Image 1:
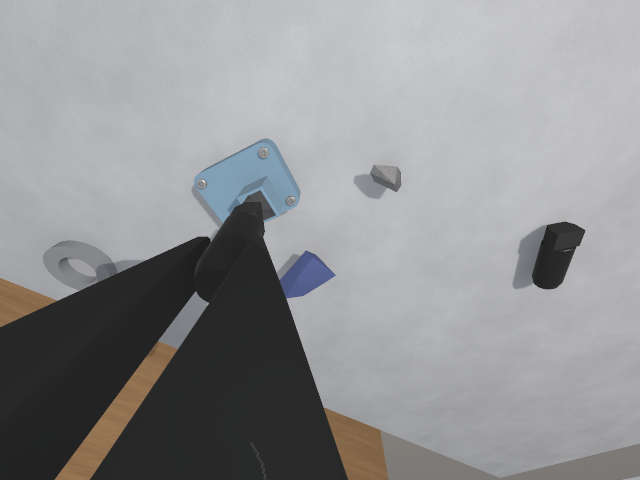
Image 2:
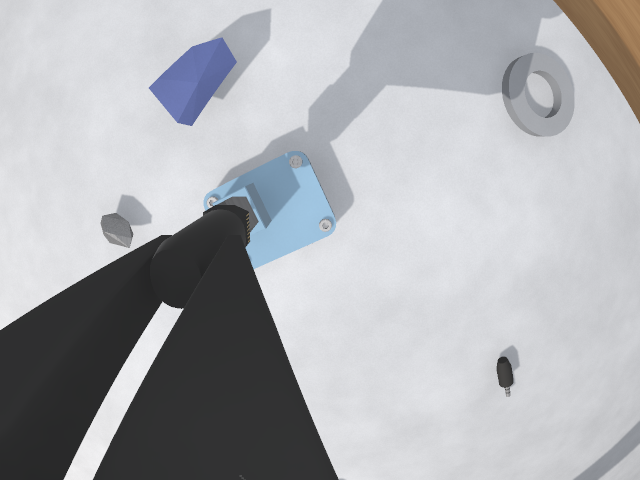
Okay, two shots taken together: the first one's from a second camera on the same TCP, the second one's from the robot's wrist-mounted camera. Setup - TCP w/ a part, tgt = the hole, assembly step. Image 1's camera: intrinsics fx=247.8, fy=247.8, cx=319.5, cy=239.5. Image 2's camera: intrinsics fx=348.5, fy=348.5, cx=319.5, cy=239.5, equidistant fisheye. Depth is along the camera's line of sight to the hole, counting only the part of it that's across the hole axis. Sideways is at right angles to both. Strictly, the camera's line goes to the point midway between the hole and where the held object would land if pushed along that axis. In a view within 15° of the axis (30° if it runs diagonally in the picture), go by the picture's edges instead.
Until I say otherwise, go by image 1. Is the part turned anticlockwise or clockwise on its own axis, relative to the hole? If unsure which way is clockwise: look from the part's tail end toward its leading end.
clockwise
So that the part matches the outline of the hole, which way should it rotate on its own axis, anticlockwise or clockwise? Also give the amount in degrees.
25 degrees anticlockwise
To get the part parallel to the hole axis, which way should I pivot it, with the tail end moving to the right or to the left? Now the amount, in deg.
1 degree left
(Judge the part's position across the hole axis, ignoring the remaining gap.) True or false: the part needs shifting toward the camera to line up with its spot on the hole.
False
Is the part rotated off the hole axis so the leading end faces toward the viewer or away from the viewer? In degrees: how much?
3 degrees away
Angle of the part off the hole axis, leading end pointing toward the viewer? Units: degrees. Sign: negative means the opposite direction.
-3
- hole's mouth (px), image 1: (258, 207)
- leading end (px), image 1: (250, 217)
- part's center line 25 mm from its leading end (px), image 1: (238, 242)
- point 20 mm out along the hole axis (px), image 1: (249, 225)
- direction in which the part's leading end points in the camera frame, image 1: [-0.03, -0.52, 0.86]
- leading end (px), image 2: (232, 226)
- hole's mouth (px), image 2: (238, 215)
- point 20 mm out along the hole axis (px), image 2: (226, 225)
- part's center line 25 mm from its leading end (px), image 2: (211, 245)
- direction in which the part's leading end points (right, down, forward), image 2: [0.03, -0.28, 0.96]
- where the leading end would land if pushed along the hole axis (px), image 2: (240, 219)
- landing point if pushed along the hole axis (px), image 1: (256, 205)
